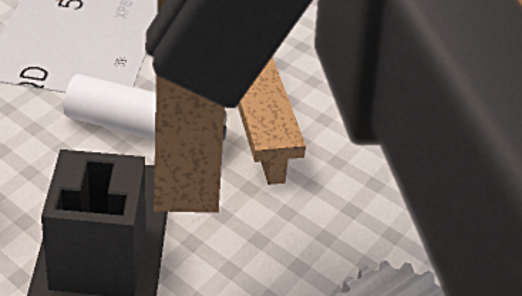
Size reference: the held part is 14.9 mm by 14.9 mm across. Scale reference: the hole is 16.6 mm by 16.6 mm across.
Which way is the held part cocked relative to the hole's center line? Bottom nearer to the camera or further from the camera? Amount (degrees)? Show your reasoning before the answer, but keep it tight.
If it were straight, the held part would be seen about 42° from end-on
It's seen about 49° from end-on
Its upper end leans 49 - 42 = 7° further from the camera, so its bottom points nearer to the camera
Final answer: nearer, 7°
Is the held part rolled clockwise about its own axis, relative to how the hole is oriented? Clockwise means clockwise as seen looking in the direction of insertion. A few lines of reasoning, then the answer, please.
Across its bottom, its midline runs from (154, 189) to (217, 191)
Matched to the hole, that would run from (154, 187) to (217, 192)
So it's rolled about 5° anticlockwise
Final answer: no
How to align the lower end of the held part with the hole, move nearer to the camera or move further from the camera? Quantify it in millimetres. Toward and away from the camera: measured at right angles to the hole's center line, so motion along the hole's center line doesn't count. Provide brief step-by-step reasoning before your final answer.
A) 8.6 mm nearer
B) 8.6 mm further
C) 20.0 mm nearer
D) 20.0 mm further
Bottom at (186, 190), hole at (95, 185)
Gap along the axis ≈ 7.3 mm
Pushed straight in, it lands at (185, 211)
Its miss has a component of 26.9 px nearer to the camera
Scale that way ≈ 3.14 px/mm
Offset = 26.9 / 3.14 = 8.6 mm
Final answer: B
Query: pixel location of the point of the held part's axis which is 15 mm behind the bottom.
(187, 139)
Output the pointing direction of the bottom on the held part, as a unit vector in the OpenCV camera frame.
[-0.01, 0.89, 0.45]
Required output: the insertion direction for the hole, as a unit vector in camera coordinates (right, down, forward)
[-0.01, 0.83, 0.56]
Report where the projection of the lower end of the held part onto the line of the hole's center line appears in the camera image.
(94, 164)
